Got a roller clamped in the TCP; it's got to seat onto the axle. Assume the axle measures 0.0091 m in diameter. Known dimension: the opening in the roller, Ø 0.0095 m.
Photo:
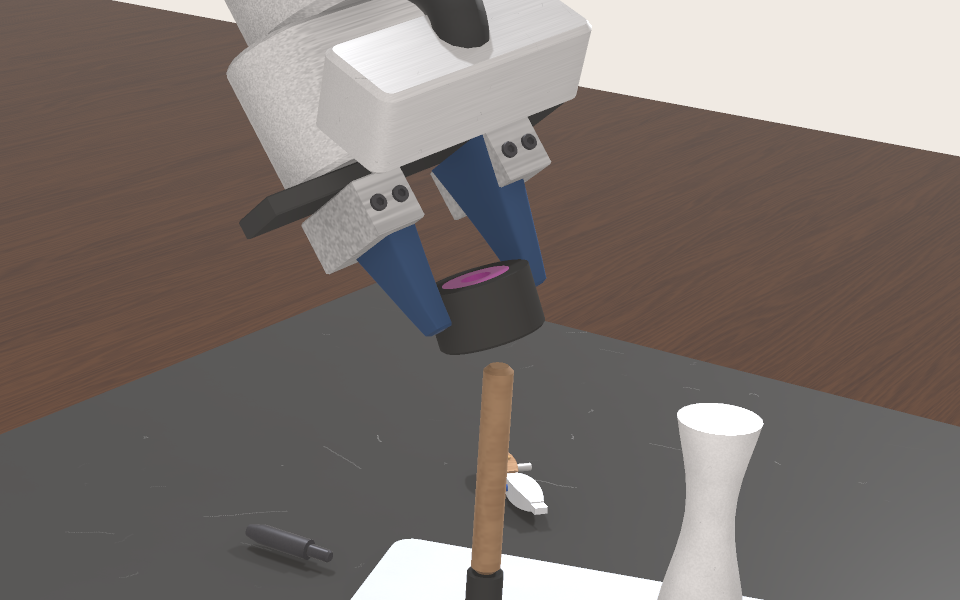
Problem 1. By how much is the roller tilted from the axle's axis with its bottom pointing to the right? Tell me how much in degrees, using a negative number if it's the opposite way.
20

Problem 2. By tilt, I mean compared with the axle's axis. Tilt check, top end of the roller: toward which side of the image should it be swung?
Right

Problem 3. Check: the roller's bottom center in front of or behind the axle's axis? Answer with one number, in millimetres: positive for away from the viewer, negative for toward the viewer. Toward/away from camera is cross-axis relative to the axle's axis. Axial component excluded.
2.7

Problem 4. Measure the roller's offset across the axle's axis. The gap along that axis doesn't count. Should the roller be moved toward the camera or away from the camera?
toward the camera

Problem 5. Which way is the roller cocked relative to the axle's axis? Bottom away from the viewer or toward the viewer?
toward

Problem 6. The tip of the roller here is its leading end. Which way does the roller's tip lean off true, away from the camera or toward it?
Toward

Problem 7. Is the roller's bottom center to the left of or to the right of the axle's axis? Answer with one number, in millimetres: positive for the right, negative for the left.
-2.2

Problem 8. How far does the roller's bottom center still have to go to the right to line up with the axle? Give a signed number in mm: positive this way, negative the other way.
2.2

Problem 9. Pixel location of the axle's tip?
(498, 365)

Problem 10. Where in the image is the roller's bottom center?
(493, 336)

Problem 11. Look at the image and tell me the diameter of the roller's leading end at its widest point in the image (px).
109

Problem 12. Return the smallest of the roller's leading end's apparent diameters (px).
23

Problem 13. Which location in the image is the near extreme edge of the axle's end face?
(498, 369)

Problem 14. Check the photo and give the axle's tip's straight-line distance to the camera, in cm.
56.5 cm

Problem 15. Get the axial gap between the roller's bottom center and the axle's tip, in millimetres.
8.0

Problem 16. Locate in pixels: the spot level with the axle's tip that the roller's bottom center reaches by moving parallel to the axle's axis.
(491, 362)

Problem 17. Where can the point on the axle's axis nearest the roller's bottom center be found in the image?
(500, 340)

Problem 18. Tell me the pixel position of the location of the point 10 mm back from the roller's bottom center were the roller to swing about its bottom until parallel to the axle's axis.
(495, 304)

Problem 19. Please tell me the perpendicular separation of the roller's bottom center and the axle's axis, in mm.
3.5
